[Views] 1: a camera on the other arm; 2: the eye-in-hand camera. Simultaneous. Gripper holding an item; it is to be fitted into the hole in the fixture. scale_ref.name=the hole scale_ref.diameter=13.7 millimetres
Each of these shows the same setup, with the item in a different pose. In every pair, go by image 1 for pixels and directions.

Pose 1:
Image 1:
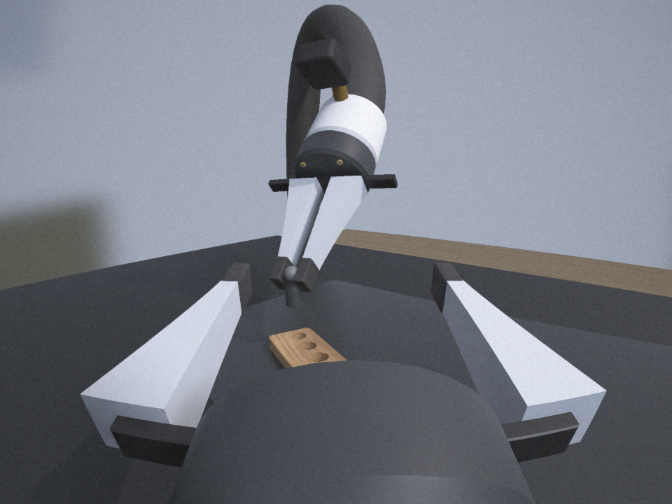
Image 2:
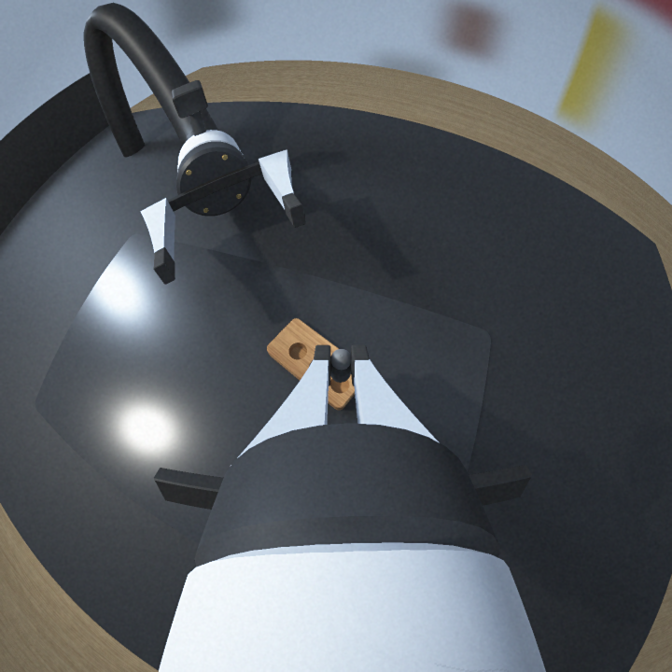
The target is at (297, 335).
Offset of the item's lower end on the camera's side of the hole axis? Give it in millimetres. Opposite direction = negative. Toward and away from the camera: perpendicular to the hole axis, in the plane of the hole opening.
0.0
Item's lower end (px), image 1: (294, 304)

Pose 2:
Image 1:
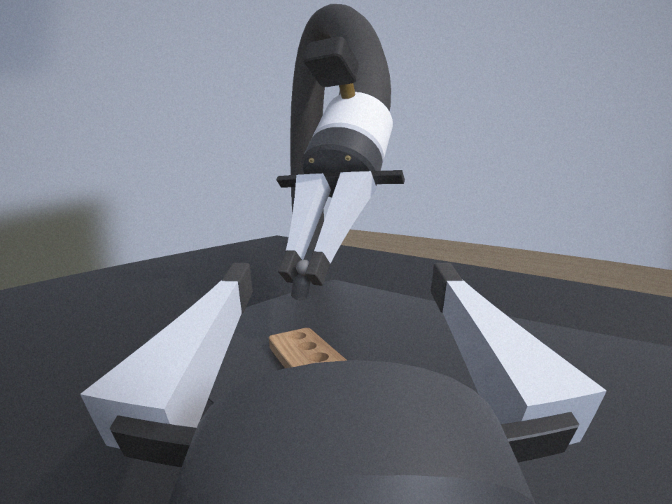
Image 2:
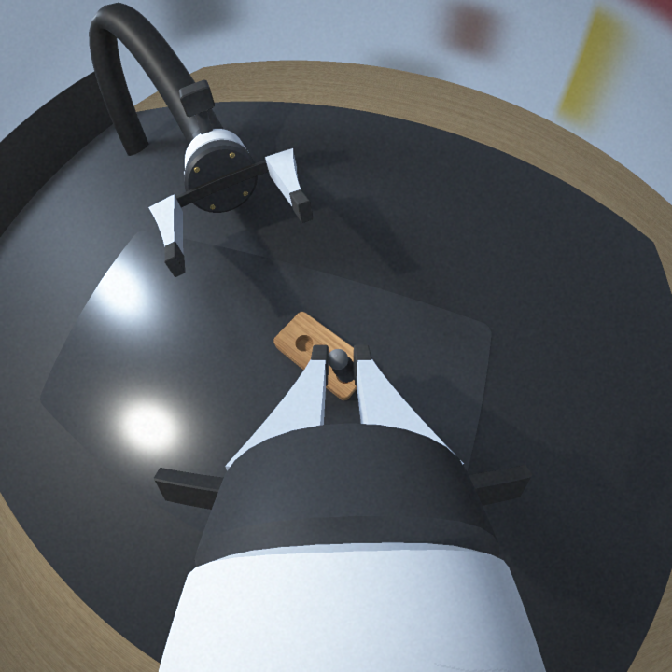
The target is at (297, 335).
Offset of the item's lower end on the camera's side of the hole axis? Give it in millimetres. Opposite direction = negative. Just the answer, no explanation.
-7.1
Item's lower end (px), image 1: (299, 296)

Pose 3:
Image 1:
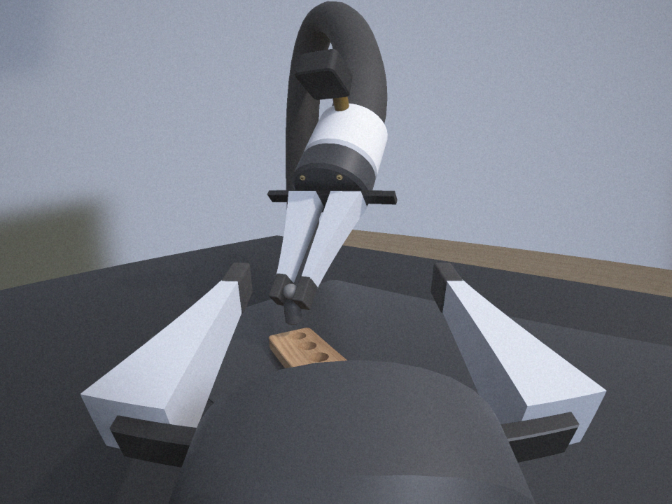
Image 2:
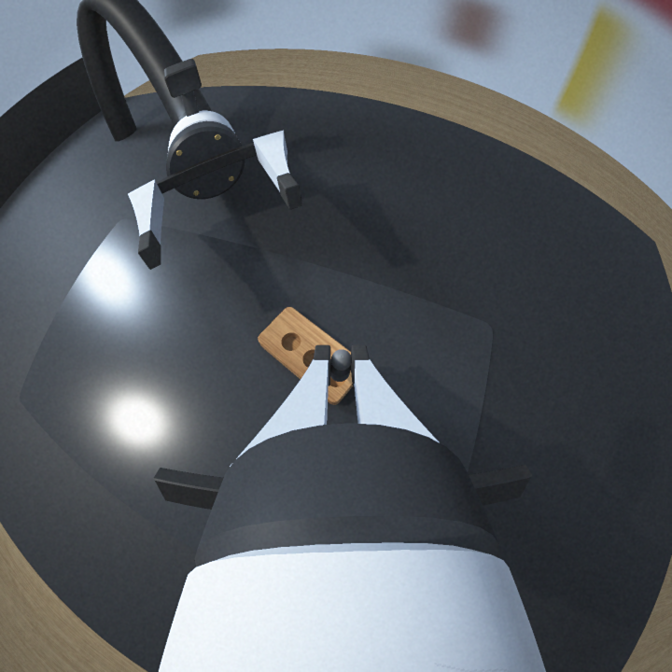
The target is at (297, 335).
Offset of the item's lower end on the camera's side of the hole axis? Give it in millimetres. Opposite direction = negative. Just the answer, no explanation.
-1.0
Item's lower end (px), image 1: (293, 321)

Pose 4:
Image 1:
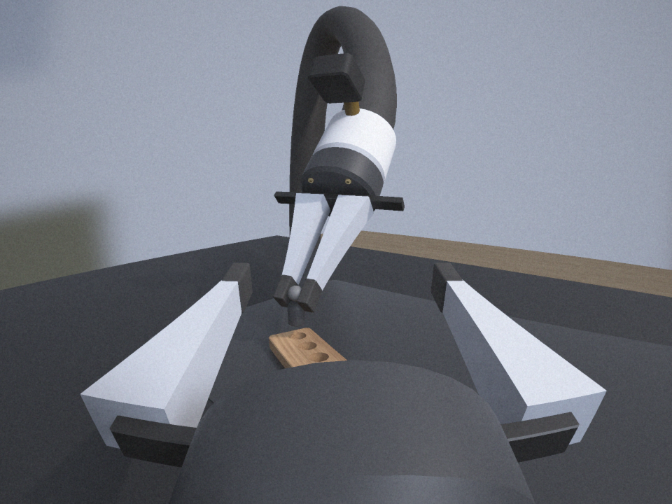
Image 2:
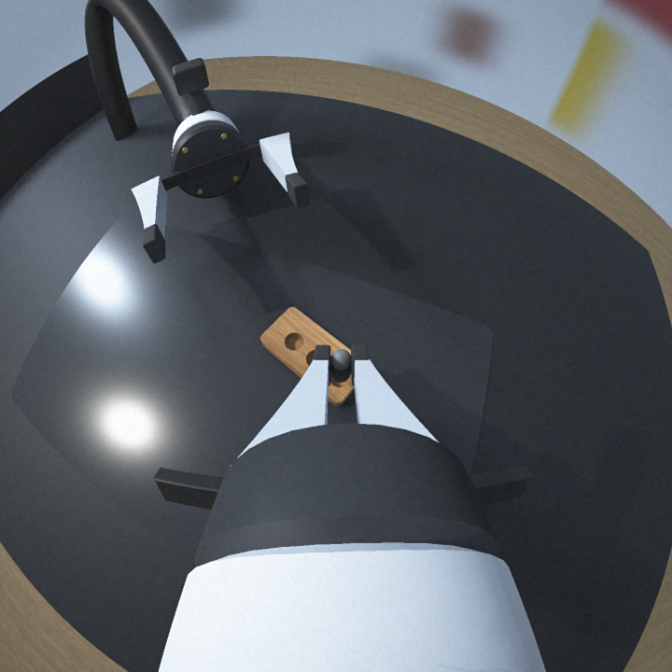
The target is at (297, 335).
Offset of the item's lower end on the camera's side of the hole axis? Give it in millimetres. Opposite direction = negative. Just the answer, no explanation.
-0.1
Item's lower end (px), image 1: (296, 323)

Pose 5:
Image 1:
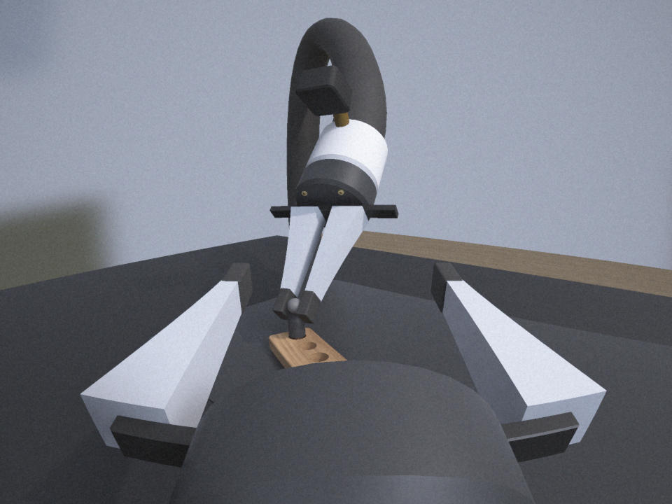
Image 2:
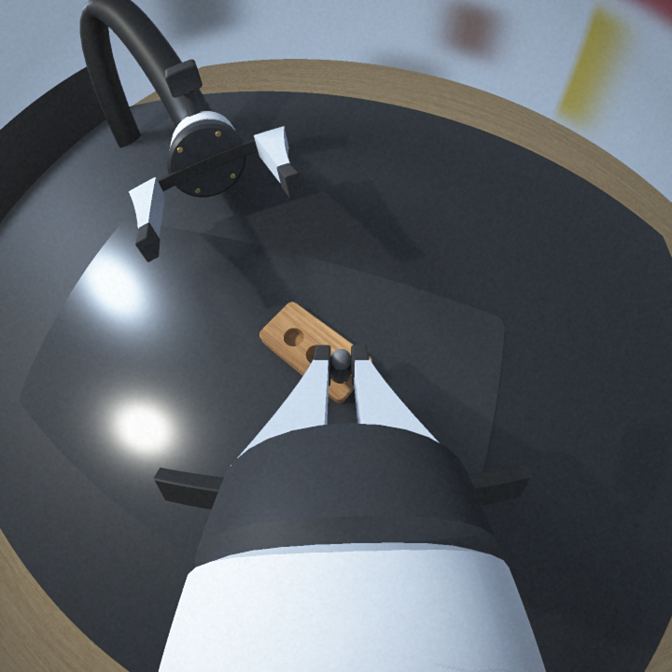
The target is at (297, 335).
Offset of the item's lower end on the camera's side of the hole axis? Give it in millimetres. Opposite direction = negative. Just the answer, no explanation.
0.0
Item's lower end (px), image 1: (297, 335)

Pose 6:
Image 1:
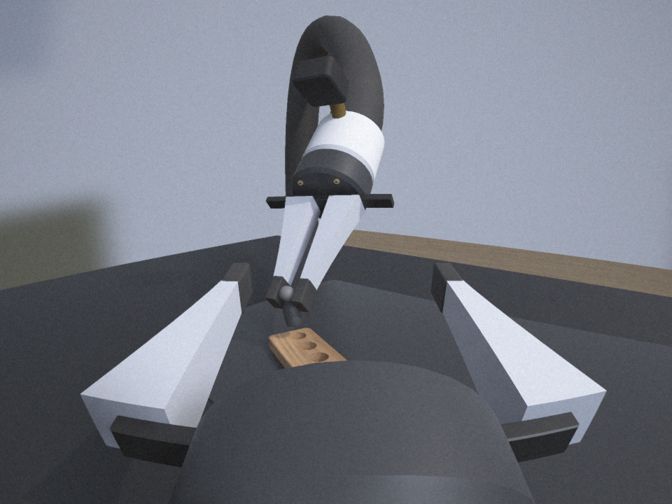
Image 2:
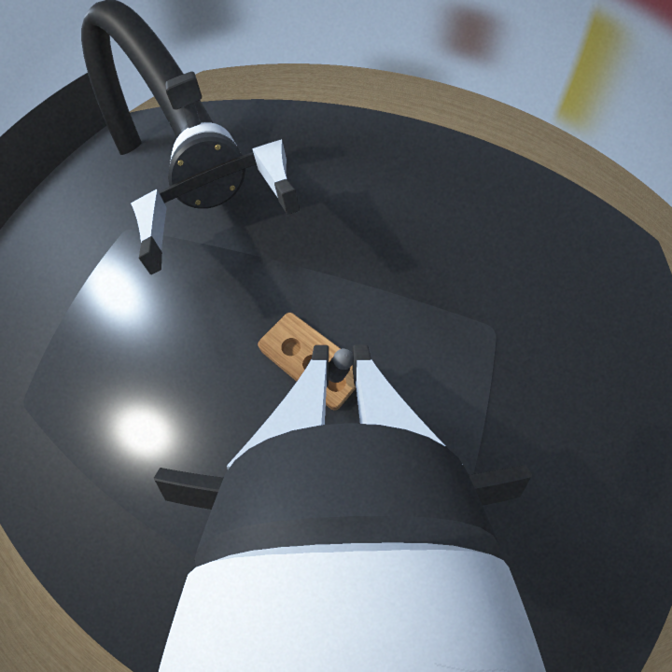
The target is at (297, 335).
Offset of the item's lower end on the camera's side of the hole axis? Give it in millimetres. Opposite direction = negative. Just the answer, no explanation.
2.1
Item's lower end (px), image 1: (294, 323)
